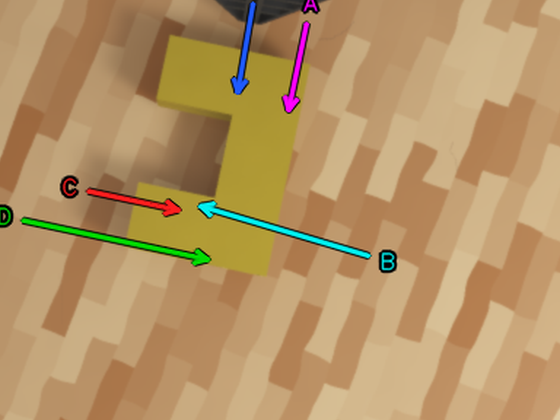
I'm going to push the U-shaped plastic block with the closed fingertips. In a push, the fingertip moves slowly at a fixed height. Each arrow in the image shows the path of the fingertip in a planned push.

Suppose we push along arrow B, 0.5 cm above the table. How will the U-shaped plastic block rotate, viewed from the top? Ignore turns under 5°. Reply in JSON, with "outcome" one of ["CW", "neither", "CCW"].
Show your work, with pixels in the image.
The push goes from (368, 255) to (200, 206).
In the image, it goes mostly left.
The center of mass is at (226, 159).
The push's line passes below the center of mass.
Pushing left, below the center of mass, turns it clockwise.
Answer: {"outcome": "CW"}
